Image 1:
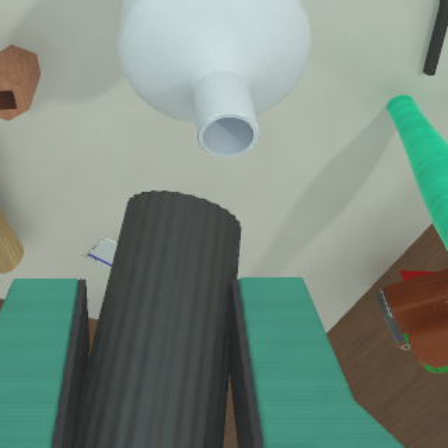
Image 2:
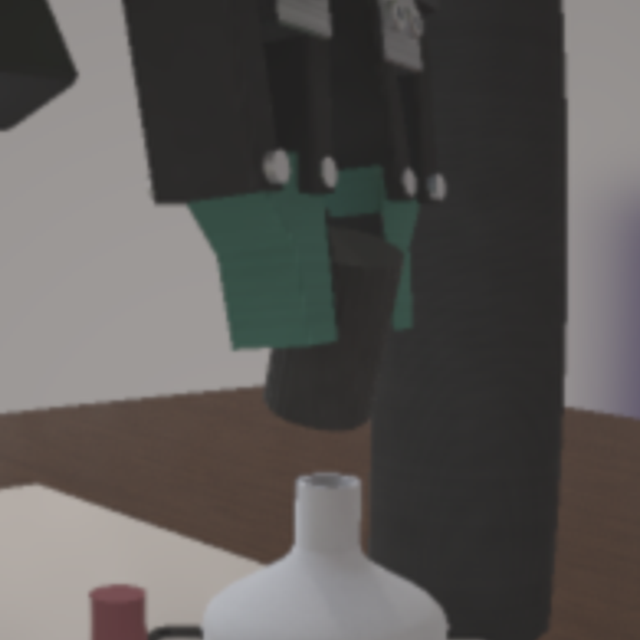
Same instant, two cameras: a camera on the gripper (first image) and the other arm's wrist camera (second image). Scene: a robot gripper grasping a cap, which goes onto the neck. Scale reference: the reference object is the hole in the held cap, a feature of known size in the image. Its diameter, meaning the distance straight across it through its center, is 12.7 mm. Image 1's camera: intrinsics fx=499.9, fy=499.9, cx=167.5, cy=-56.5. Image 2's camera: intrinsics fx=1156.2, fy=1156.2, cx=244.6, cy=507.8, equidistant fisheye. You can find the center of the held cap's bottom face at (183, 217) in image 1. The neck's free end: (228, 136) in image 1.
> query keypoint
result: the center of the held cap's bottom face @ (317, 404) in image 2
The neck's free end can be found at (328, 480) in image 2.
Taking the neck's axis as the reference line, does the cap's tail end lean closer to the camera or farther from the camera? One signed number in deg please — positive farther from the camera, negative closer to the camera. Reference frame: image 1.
+15

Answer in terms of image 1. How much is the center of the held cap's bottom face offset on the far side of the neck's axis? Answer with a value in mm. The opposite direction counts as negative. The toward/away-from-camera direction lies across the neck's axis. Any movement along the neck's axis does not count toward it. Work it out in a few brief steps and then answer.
Image 1: leading end at (183, 217), neck at (228, 136)
Image 2: leading end at (317, 404), neck at (328, 480)
Let g be the gap along the axis, d the offset away from image 1's camera, and s the offset to the right in image 1
s ≈ -9.2 mm
In image 1 it looks 11.1 mm out along the axis: 0.73 g + 0.68 d + 0.04 s = 11.1
In image 2 it looks 12.8 mm out along the axis: 0.98 g - 0.07 d + 0.2 s = 12.8
Solving: g = 15.0 mm, d = 0.8 mm
So: +0.8

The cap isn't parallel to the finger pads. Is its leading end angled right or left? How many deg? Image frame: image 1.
Right, 12°

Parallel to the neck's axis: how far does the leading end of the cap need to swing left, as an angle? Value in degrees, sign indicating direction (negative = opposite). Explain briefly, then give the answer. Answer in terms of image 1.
Leading end at (183, 217)
20 mm back along its center line: (156, 376)
If it were straight, that would be at (189, 364)
The difference has a component of 36.7 px left
At about 7.73 px/mm, that's 36.7 / 7.73 = 4.7 mm
Its tail end leans asin(4.7 / 20) = 14° that way, so its leading end points right
So: +14
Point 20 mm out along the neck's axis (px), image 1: (244, 239)
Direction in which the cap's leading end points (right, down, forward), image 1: [0.20, -0.65, 0.73]
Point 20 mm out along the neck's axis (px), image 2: (331, 370)
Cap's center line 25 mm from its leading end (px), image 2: (343, 267)
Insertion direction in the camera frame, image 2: [-0.01, 0.97, 0.24]
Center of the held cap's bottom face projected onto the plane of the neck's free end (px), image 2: (315, 491)
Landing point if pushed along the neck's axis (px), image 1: (180, 143)
